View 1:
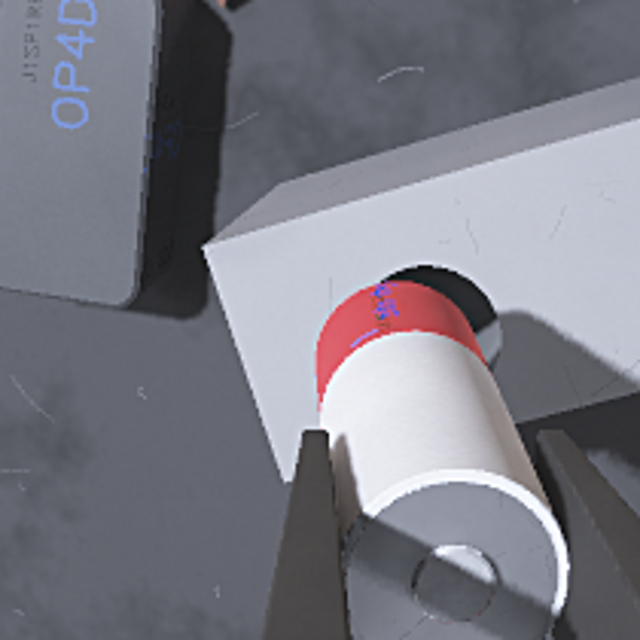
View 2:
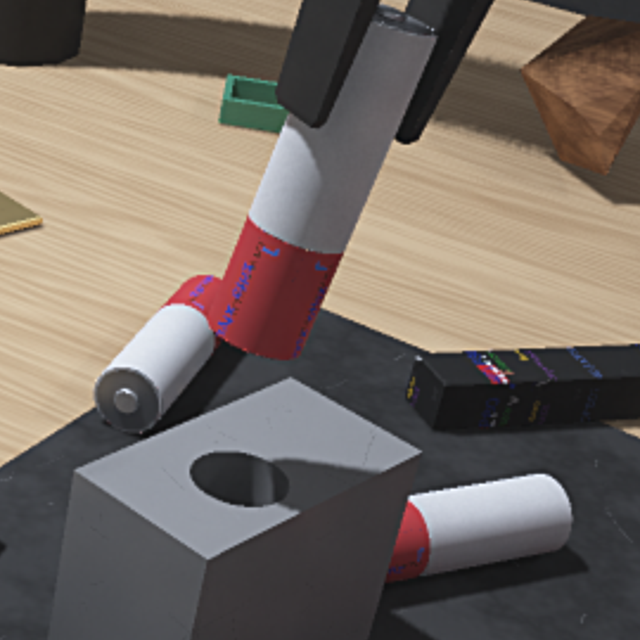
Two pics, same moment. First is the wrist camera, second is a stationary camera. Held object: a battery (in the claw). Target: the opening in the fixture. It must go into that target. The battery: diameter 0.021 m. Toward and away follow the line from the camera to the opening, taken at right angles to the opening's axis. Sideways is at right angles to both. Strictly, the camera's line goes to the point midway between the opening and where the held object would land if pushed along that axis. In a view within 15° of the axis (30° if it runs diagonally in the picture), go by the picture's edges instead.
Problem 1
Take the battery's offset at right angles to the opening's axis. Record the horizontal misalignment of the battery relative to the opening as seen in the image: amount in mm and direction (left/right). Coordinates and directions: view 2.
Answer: 3.7 mm left
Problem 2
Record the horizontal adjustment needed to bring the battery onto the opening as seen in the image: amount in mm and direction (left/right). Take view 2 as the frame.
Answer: 3.7 mm right
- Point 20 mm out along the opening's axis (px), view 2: (257,400)
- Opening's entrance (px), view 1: (428,337)
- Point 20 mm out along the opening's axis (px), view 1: (409,375)
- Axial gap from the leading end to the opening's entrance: 32.2 mm
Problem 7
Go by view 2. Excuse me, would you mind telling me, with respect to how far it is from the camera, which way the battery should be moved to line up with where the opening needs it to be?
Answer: Nearer the camera
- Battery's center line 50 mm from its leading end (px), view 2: (346,113)
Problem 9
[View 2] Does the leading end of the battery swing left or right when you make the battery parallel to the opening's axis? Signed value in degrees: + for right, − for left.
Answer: 10
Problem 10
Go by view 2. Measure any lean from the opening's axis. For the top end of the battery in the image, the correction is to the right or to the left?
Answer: left
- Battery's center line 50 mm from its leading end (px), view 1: (432,499)
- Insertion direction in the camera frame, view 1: [0.21, -0.28, 0.94]
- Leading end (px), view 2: (253,336)
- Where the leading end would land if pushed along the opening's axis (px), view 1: (427,299)
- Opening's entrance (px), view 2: (239,478)
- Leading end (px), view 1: (396,359)
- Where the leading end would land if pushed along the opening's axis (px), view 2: (225,464)
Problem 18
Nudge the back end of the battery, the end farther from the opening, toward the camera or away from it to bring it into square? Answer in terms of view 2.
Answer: Toward the camera
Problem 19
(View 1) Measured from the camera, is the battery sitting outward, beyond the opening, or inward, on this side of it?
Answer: Inward
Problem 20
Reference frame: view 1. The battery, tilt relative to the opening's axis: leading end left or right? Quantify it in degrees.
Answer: Left, 11°
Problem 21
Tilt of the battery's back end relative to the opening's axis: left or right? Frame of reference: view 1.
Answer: Right
